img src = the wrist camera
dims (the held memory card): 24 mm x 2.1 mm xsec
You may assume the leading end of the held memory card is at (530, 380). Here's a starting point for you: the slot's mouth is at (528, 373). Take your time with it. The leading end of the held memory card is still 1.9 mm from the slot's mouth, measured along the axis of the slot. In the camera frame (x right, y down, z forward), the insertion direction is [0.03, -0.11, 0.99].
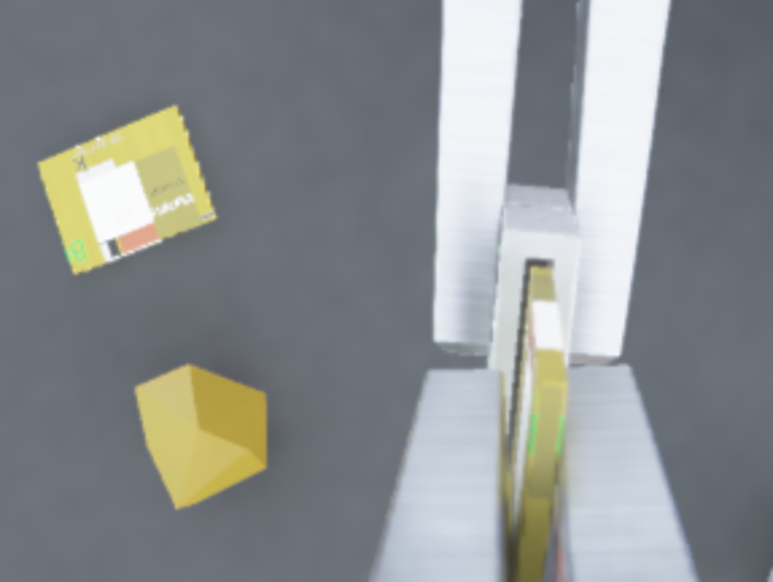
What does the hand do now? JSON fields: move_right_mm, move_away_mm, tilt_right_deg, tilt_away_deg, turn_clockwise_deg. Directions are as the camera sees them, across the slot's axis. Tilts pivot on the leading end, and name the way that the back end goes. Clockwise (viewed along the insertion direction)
{"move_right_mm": -0.2, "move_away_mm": 0.0, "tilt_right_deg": 0, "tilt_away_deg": 0, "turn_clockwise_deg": 0}
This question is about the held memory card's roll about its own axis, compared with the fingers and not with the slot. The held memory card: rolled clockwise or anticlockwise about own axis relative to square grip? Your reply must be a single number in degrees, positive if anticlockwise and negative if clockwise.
-7
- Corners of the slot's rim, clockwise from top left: (524, 256), (555, 259), (530, 481), (502, 479)
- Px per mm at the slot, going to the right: 9.7
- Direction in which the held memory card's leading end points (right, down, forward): [0.03, -0.11, 0.99]
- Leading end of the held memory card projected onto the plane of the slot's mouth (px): (530, 373)
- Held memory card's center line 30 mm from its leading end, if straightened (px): (534, 519)
